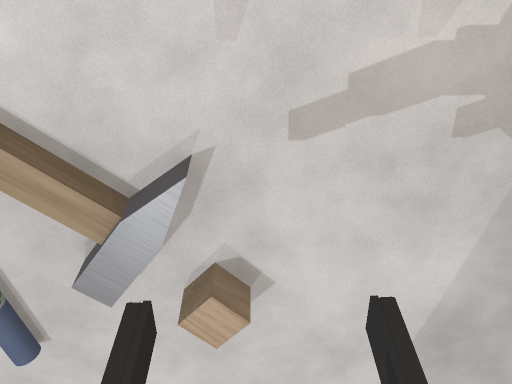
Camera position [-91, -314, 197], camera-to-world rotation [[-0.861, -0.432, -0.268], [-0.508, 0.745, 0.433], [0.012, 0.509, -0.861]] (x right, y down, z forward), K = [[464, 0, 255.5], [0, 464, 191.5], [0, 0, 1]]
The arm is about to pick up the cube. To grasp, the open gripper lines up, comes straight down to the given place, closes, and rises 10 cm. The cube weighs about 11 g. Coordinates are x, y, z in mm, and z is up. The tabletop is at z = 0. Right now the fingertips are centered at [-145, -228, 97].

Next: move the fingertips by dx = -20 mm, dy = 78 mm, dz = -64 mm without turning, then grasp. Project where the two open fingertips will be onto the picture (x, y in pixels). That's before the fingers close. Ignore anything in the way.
[149, 332] and [275, 330]

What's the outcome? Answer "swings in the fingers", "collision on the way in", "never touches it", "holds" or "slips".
never touches it
